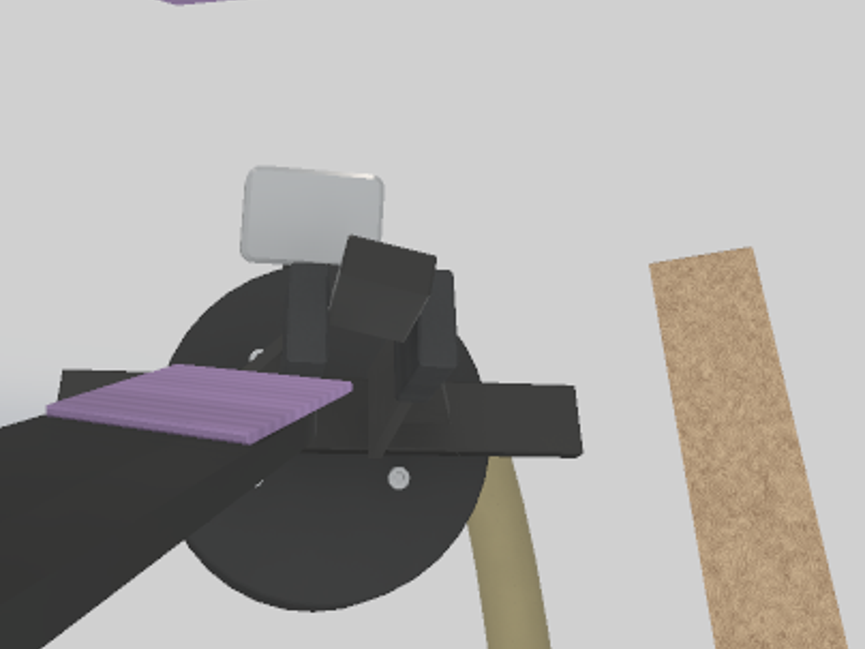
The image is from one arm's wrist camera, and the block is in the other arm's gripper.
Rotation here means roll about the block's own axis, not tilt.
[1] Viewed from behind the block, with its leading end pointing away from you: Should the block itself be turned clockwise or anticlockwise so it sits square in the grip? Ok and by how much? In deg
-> 12 degrees clockwise
